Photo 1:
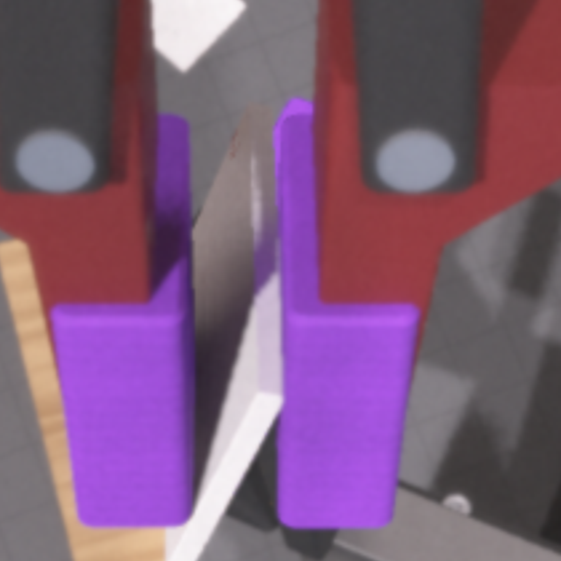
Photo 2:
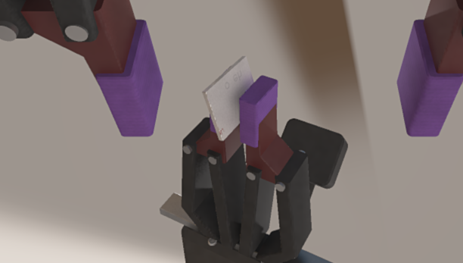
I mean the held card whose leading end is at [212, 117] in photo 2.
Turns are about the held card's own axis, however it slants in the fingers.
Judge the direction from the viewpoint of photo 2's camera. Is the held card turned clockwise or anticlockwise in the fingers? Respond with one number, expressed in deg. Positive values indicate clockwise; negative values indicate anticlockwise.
-18
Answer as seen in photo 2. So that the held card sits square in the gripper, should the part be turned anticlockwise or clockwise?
clockwise
